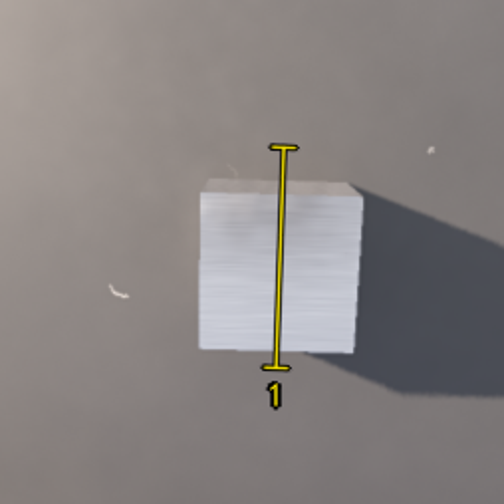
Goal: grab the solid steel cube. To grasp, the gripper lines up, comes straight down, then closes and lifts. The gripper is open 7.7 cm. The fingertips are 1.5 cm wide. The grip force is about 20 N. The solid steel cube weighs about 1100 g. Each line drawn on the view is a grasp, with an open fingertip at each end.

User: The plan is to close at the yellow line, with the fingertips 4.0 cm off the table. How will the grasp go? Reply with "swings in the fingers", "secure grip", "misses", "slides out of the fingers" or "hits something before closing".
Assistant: secure grip
